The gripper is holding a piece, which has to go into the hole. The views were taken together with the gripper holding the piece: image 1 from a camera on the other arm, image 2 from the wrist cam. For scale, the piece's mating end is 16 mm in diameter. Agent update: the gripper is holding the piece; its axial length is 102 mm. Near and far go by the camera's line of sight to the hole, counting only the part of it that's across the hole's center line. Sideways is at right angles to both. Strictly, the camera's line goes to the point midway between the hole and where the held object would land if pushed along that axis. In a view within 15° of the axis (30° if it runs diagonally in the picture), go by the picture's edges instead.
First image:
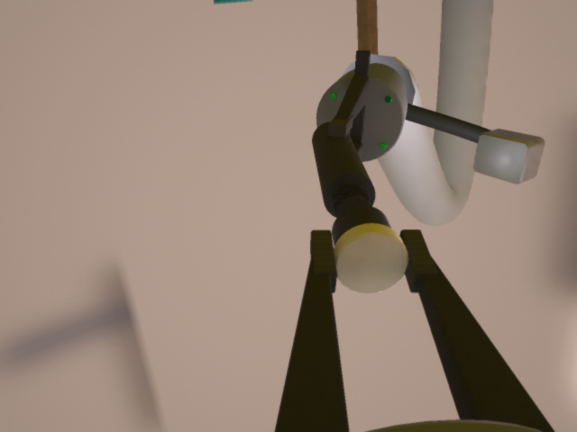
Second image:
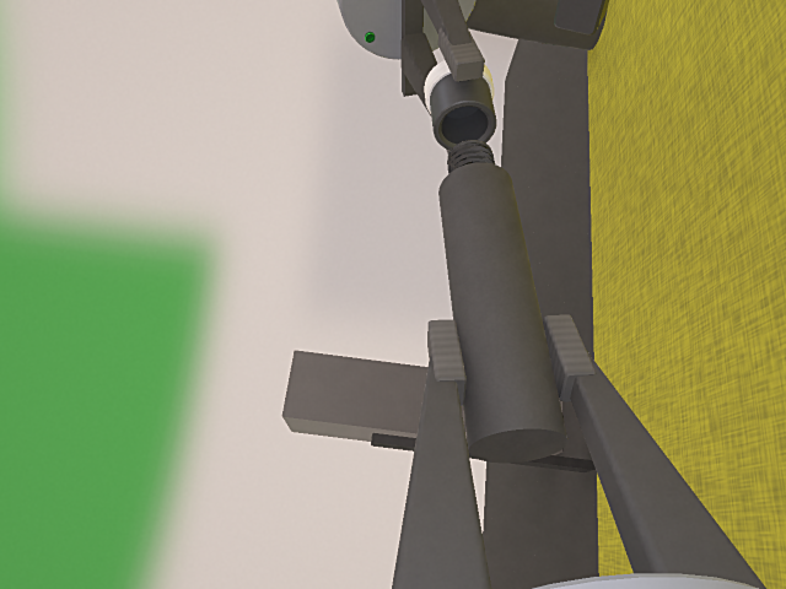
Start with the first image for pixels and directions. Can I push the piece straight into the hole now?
Yes. It's lined up and straight, so guide it straight in.
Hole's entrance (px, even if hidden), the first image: (360,230)
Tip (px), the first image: (354,213)
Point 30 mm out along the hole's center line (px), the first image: (349,197)
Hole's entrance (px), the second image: (465,128)
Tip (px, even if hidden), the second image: (469,156)
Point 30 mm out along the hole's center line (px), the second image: (475,188)
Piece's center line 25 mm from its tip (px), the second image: (478,211)
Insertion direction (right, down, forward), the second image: [-0.04, -0.83, 0.55]
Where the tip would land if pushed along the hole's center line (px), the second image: (465,128)
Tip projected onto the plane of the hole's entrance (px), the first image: (360,230)
